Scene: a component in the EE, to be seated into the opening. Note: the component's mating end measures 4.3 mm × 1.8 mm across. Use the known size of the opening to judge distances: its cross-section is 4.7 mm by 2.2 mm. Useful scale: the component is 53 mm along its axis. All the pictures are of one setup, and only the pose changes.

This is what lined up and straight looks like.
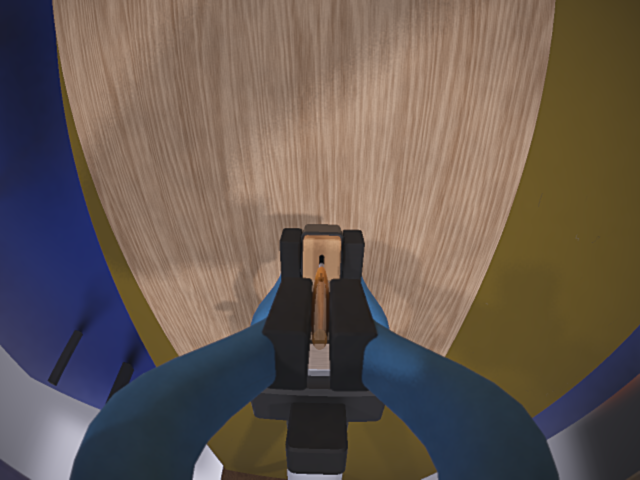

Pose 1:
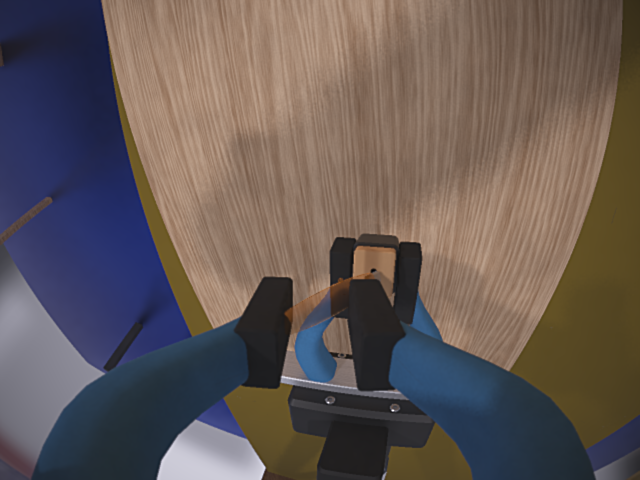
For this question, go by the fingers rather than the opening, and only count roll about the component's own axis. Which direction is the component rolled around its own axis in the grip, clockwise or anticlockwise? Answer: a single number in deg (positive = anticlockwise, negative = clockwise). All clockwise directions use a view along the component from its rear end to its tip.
17
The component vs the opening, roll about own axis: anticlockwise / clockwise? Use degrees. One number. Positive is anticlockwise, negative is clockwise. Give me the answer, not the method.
18
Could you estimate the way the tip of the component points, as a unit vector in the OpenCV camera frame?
[0.55, -0.12, 0.82]

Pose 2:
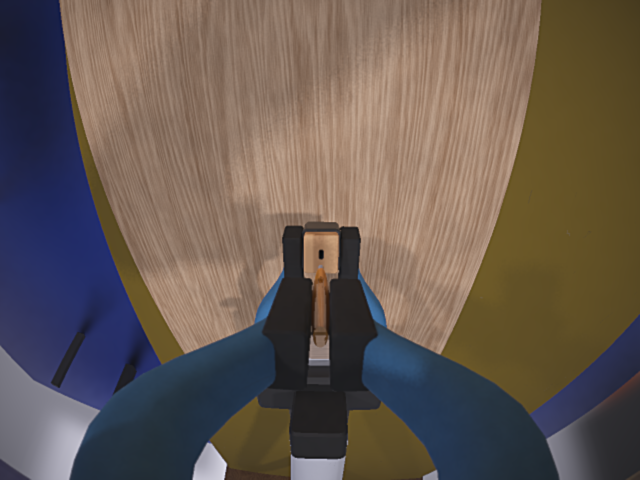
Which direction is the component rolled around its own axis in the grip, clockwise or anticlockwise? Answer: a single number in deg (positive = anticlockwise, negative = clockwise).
0
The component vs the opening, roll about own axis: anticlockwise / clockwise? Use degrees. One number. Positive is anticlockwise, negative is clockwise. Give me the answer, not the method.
-1
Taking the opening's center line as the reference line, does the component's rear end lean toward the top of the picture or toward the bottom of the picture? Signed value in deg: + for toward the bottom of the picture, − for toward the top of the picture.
-1
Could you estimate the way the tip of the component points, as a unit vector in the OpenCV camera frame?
[0.00, -0.19, 0.98]
